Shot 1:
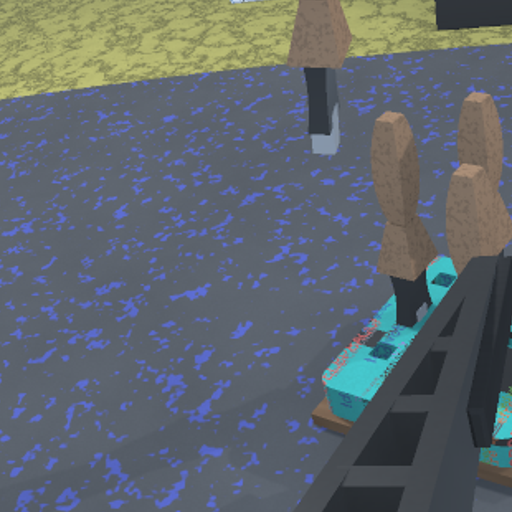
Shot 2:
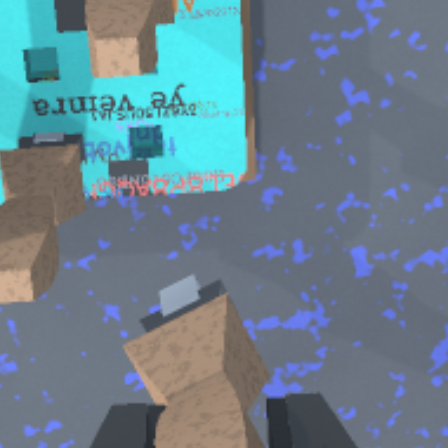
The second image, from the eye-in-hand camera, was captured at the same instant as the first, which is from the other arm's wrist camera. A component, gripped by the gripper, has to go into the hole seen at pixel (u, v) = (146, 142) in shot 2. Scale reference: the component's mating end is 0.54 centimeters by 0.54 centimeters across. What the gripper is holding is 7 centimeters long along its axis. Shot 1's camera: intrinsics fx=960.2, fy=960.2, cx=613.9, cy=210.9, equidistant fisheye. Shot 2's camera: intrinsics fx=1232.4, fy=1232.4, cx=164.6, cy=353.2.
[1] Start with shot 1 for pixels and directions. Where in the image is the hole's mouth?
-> (383, 351)
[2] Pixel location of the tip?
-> (326, 147)
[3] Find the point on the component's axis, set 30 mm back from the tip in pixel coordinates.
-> (319, 33)
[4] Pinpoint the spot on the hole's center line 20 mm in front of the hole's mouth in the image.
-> (372, 292)
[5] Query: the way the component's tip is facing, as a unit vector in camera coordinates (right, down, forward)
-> [-0.11, 0.79, 0.60]
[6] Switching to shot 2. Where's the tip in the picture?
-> (184, 298)
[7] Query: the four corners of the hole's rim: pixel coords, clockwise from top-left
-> (128, 127), (161, 125), (163, 156), (131, 158)
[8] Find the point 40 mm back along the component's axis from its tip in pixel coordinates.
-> (206, 405)
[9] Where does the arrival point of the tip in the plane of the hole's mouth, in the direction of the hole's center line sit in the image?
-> (182, 150)
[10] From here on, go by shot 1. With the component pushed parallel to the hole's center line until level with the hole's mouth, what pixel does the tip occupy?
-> (364, 363)
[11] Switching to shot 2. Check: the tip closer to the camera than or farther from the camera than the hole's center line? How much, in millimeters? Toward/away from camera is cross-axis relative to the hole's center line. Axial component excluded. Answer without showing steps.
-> farther, 1.5 mm
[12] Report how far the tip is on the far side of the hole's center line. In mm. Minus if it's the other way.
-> +1.5
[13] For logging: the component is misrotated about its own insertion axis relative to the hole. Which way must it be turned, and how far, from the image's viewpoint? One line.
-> clockwise 23.2 degrees
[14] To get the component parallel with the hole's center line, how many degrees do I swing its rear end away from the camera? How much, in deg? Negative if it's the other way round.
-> +7.7
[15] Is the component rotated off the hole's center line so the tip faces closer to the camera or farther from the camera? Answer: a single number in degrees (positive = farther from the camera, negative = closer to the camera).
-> +7.7
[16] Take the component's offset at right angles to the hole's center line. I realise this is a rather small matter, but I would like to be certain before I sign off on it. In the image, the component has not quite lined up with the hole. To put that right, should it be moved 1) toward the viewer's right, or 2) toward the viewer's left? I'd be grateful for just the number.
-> 2
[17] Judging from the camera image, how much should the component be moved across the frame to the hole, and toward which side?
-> 6.8 mm toward the left
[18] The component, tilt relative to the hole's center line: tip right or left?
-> left
